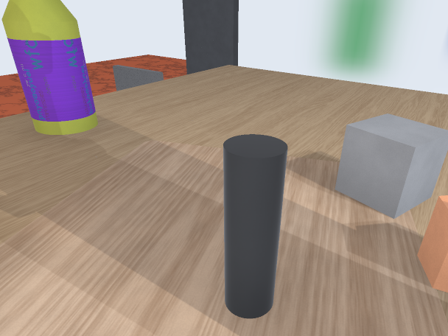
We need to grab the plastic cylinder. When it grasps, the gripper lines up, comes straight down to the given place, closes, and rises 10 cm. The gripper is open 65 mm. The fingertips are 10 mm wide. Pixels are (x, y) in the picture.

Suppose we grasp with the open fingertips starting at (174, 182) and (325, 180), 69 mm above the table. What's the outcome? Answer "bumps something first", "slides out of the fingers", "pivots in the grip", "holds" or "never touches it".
holds
